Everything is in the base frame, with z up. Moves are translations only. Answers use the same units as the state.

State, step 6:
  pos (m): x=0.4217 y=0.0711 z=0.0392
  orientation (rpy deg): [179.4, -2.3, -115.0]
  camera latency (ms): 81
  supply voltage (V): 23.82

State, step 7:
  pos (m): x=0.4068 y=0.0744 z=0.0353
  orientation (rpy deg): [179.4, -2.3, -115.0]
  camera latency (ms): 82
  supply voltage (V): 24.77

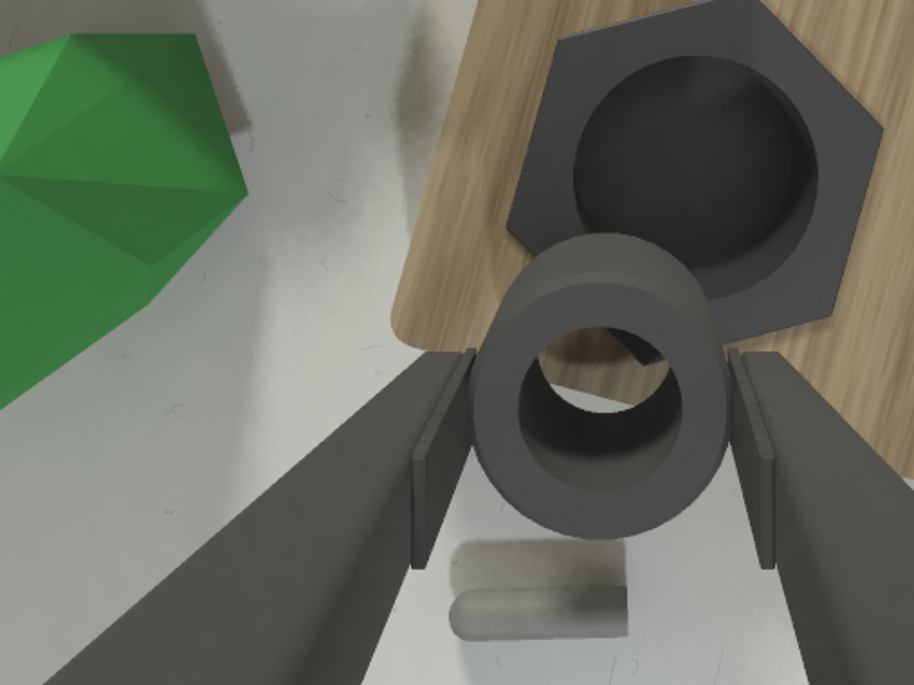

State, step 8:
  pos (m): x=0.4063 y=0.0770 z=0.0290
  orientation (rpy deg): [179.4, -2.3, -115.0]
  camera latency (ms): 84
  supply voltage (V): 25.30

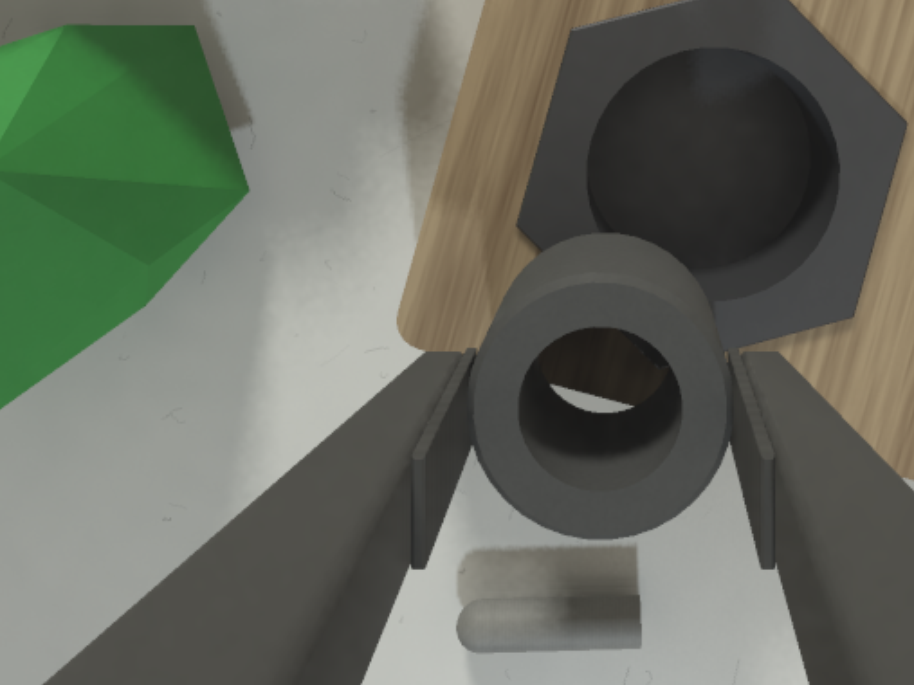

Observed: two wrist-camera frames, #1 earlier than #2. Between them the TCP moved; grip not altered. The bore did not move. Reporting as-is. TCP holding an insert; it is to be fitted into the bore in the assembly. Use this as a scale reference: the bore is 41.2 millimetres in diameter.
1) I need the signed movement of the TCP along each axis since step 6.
x=-0.0154 y=0.0059 z=-0.0102
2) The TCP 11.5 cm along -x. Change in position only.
x=-0.1150 y=0.0000 z=0.0000
